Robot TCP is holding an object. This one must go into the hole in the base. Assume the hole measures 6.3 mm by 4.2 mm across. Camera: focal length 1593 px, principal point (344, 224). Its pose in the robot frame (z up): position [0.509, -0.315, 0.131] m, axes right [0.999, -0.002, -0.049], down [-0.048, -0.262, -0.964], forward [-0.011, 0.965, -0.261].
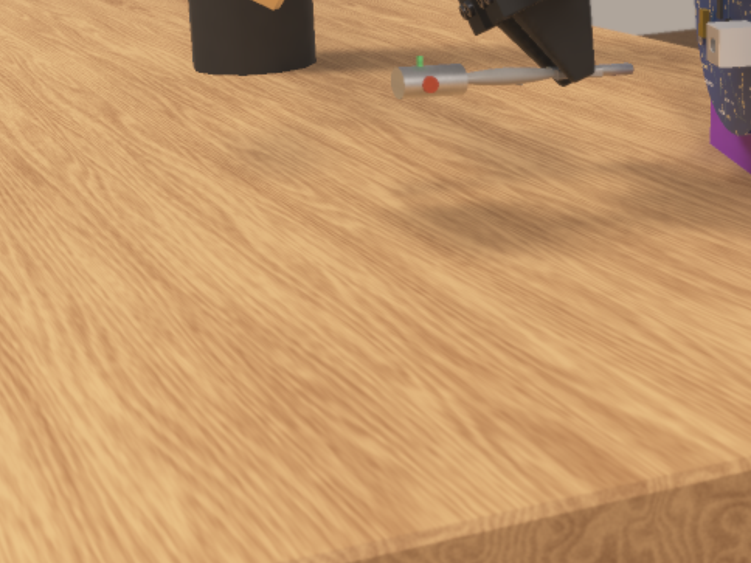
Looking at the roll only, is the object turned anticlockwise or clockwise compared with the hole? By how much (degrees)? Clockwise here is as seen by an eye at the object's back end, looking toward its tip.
Unclear from this view: somewhere between 34 degrees clockwise and 8 degrees anticlockwise. A closer look or another angle would help.

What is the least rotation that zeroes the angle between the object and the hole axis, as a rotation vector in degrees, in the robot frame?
[0, -2, -13]

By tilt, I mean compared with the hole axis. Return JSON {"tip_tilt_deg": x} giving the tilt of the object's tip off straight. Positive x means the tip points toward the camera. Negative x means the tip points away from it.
{"tip_tilt_deg": -13}

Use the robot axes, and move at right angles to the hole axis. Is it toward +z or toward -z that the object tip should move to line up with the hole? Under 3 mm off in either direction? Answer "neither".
+z

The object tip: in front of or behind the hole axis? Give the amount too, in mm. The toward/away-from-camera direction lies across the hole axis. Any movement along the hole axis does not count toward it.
Behind, 1.3 mm

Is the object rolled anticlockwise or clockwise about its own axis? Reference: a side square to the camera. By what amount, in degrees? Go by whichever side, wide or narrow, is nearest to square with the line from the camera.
Unclear from this view: probably between 15 degrees clockwise and 27 degrees anticlockwise. I'd look again from closer, or from another side.

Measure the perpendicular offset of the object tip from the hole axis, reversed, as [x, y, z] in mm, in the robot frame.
[0.0, -0.3, 6.1]

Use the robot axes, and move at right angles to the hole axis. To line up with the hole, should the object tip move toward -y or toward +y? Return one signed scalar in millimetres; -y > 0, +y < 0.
0.3

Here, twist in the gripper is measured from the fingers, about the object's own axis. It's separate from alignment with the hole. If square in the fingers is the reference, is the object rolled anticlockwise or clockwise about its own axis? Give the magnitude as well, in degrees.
Unclear from this view: probably between 26 degrees clockwise and 15 degrees anticlockwise. I'd look again from closer, or from another side.

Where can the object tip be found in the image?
(629, 68)

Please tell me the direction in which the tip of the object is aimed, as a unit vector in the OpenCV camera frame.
[0.96, -0.08, 0.26]

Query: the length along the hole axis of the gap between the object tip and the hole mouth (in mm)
26.4 mm

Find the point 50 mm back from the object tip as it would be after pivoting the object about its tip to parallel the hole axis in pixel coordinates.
(472, 77)

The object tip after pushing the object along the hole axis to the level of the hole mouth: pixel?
(712, 63)
